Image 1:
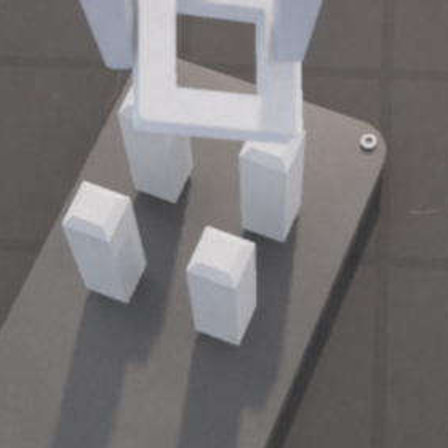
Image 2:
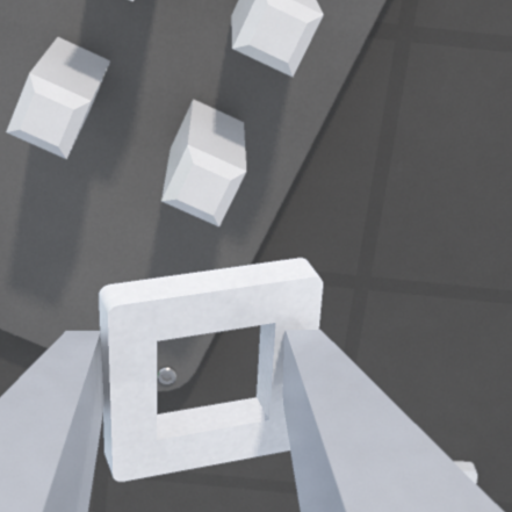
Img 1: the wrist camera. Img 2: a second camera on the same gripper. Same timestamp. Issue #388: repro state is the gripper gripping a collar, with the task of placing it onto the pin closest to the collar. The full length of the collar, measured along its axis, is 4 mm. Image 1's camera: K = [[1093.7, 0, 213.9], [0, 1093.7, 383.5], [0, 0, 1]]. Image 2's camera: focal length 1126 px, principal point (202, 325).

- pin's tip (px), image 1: (220, 253)
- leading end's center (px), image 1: (212, 60)
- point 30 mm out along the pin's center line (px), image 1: (214, 181)
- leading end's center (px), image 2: (203, 359)
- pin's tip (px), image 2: (203, 189)
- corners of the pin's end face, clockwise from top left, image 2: (193, 163), (230, 180), (213, 215), (176, 199)
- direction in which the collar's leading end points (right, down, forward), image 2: [-0.29, -0.53, 0.80]
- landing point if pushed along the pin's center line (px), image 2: (211, 188)
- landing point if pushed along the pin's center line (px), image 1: (226, 251)

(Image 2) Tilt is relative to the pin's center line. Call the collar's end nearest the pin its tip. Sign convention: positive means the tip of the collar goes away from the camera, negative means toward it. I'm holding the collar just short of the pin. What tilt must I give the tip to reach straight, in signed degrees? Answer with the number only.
9

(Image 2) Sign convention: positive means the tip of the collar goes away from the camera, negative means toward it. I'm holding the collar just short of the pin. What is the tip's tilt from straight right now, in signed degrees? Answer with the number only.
-9

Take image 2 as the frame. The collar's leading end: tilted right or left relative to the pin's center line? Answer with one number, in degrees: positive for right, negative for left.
-19

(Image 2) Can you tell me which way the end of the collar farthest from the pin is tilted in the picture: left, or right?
Right

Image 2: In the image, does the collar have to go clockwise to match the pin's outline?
Yes.

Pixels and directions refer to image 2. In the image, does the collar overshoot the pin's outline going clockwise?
No.

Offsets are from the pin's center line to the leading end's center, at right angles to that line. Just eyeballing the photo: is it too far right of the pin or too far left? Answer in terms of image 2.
It's too far right.

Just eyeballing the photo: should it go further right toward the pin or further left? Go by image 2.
It should go further left.

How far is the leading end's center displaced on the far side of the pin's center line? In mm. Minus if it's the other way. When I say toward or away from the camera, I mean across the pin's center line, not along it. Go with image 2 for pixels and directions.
-0.3

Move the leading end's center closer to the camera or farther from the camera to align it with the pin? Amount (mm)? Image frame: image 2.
0.3 mm farther
